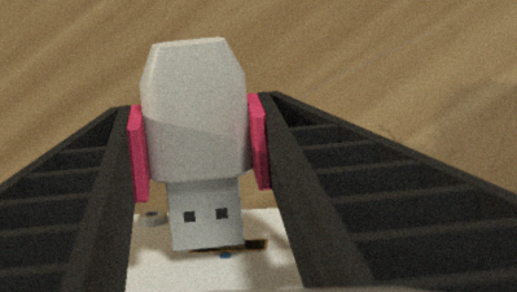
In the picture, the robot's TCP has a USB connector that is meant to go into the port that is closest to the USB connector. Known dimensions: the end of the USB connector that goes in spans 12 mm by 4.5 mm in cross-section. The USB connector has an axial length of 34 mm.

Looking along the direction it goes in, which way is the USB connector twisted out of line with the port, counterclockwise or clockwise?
It's twisted 9° counterclockwise out of line.
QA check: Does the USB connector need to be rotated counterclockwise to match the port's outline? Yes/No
No
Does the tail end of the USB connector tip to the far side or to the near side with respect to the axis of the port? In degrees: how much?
1 degree to the near side
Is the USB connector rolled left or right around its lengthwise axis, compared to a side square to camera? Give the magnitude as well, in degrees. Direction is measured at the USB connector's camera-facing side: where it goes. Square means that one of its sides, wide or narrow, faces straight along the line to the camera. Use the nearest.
0 degrees
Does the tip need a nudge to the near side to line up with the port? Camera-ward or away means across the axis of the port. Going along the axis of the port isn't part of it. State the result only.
no
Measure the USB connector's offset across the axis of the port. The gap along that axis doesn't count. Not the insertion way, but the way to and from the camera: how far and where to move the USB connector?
4.4 mm farther from the camera
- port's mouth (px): (228, 246)
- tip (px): (208, 243)
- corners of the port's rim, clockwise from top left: (195, 242), (265, 239), (263, 249), (191, 252)
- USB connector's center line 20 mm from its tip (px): (196, 126)
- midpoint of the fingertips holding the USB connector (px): (197, 133)
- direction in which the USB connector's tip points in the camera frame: [0.10, 0.98, 0.14]
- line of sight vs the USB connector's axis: 69 degrees
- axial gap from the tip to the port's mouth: 2.3 mm
